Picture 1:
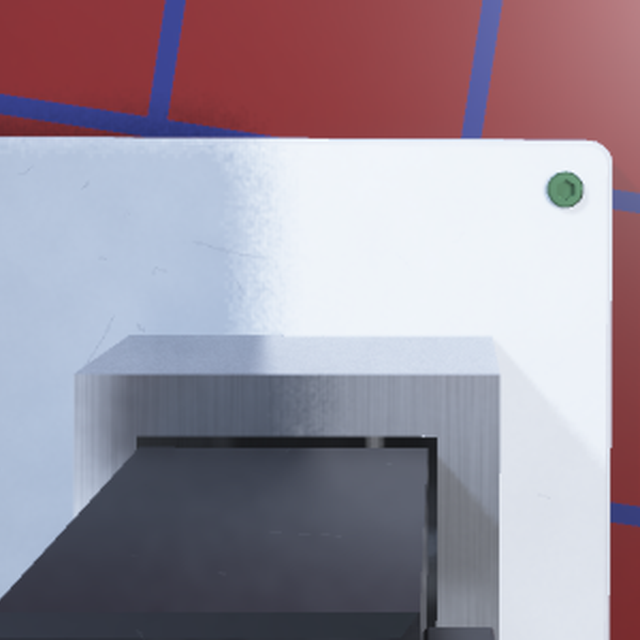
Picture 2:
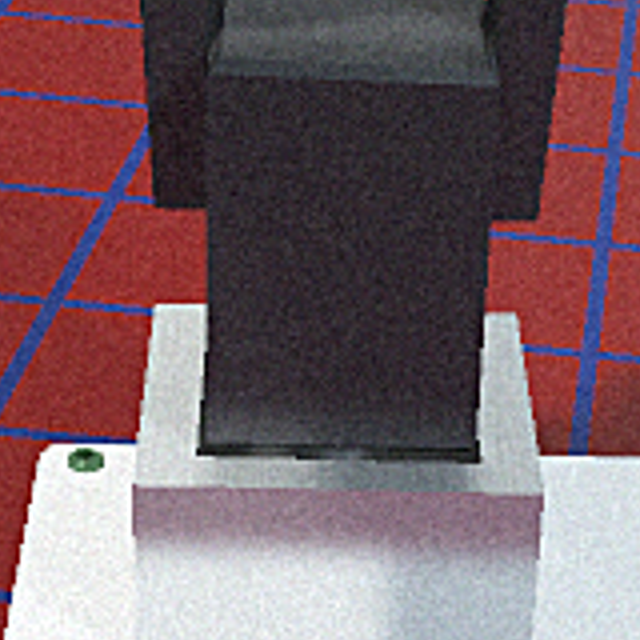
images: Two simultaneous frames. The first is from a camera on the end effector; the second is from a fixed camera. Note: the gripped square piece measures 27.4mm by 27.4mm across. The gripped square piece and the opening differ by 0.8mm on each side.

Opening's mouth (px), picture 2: (338, 393)
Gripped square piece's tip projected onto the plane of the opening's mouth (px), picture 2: (340, 393)
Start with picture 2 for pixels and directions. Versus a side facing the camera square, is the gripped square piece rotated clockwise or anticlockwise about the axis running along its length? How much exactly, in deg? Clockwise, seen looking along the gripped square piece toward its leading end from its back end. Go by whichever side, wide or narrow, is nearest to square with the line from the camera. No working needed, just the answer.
Anticlockwise, 1.4 degrees
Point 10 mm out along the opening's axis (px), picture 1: (272, 629)
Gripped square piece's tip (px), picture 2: (340, 392)
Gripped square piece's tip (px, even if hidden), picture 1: (284, 586)
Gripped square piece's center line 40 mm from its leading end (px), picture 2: (352, 34)
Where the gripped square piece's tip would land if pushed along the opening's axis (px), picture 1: (284, 585)
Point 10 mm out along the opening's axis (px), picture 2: (341, 309)
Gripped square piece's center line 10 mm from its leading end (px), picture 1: (270, 629)
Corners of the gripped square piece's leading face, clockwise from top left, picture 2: (225, 336), (452, 343), (463, 452), (218, 446)
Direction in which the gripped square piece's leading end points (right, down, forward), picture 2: [-0.08, 0.86, 0.50]
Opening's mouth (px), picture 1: (286, 586)
